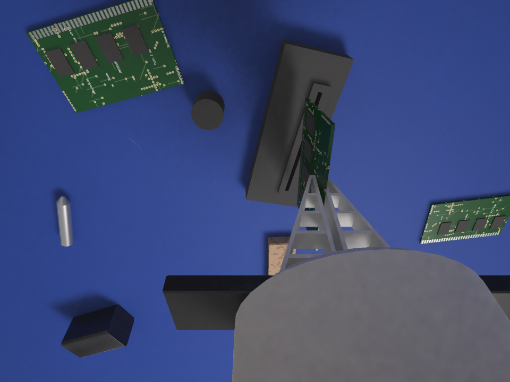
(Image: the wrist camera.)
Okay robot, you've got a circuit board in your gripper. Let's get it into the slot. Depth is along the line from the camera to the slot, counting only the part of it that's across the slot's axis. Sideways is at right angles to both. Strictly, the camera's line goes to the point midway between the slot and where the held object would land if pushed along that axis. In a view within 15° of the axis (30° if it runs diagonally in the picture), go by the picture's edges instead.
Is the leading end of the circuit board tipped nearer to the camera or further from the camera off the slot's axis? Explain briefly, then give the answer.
If it were straight, the circuit board would be seen about 31° from end-on
It's seen about 28° from end-on
Its tail end leans 31 - 28 = 3° nearer to the camera, so its leading end points further from the camera
Answer: Further
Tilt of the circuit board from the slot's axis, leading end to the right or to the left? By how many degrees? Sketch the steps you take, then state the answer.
Leading end at [301, 156]
30 mm back along its center line: [316, 181]
If it were straight, that would be at [312, 186]
The difference has a component of 5.0 px to the right
At about 2.1 px/mm, that's 5.0 / 2.1 = 2.4 mm
Its tail end leans asin(2.4 / 30) = 5° that way, so its leading end points to the left
Answer: Left, 5°
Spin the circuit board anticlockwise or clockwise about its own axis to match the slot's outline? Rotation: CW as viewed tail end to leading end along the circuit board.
Clockwise
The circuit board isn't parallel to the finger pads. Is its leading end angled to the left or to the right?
Left
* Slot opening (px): [301, 146]
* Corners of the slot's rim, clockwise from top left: [318, 92], [322, 93], [288, 190], [285, 190]
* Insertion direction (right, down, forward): [-0.05, -0.59, 0.81]
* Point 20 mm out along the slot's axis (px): [308, 163]
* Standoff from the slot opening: 11.3 mm
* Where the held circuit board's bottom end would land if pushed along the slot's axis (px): [298, 146]
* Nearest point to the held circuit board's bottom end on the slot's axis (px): [305, 156]
